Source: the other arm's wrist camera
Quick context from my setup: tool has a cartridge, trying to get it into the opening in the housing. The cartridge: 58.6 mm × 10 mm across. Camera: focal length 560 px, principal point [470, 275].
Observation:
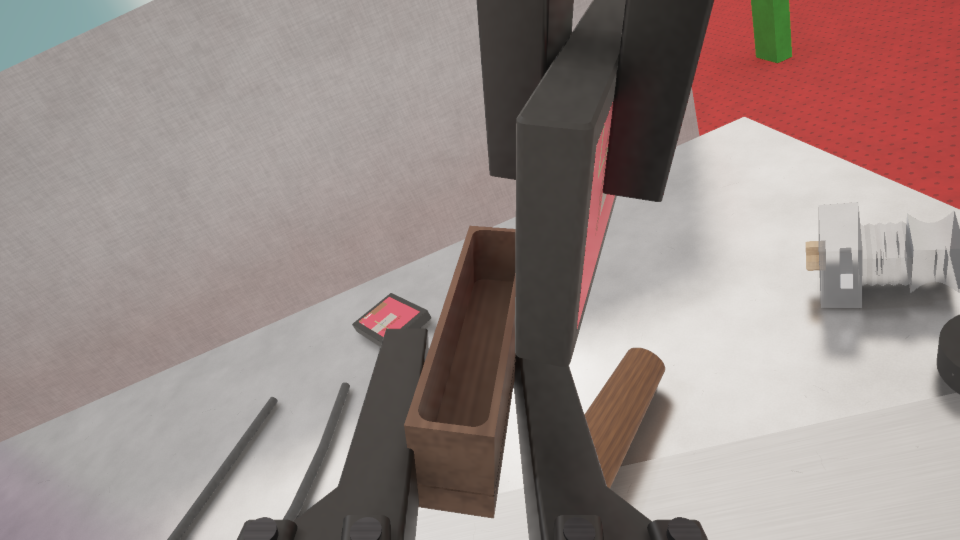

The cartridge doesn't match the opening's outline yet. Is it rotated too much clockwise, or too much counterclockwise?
It's rotated too much clockwise.
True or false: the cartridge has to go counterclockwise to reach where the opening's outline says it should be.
True.
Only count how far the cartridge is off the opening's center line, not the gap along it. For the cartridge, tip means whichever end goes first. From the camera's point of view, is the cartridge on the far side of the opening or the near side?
The far side
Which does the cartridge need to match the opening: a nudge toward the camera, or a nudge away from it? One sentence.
It needs a nudge toward the camera.
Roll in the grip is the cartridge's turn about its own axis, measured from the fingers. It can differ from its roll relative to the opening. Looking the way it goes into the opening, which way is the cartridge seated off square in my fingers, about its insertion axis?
Counterclockwise
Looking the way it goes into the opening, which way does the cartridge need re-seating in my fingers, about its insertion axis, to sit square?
Clockwise
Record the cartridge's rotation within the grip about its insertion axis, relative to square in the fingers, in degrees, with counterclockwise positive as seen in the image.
+2°
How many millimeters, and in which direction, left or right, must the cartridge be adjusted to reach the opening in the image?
19.4 mm, left
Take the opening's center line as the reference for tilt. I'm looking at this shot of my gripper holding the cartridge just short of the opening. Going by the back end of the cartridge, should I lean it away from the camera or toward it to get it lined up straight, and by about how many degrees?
Away from the camera, 3°
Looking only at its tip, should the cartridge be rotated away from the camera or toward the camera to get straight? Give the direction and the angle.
Toward the camera, 3°
